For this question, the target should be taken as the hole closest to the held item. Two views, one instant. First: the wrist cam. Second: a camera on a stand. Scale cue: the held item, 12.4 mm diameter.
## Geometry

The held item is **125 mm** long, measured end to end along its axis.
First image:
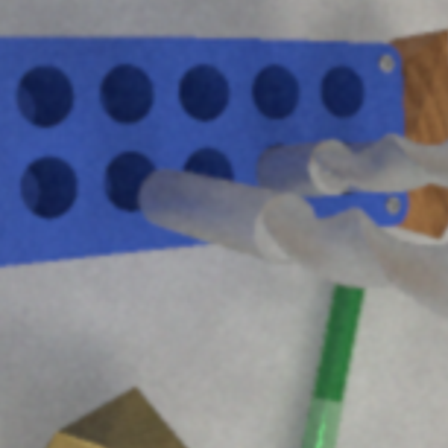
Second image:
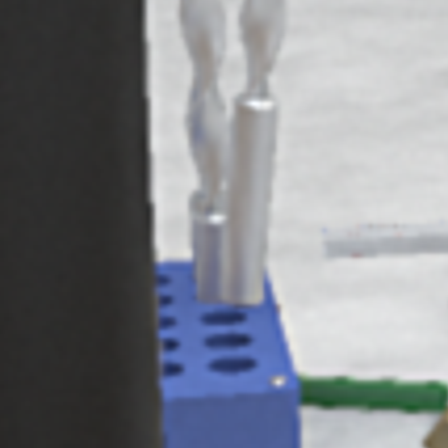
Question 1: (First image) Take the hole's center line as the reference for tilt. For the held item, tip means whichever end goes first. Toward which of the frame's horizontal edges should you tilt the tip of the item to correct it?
Toward the bottom edge
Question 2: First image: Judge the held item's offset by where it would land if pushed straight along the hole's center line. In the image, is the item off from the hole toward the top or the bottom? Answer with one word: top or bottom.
bottom
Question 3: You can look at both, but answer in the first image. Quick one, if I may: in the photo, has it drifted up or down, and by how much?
Down, 4 mm
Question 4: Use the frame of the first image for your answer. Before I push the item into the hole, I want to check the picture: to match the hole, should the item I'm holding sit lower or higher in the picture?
higher
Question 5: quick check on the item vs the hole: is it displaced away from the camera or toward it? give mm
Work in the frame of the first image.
away from the camera, 4 mm
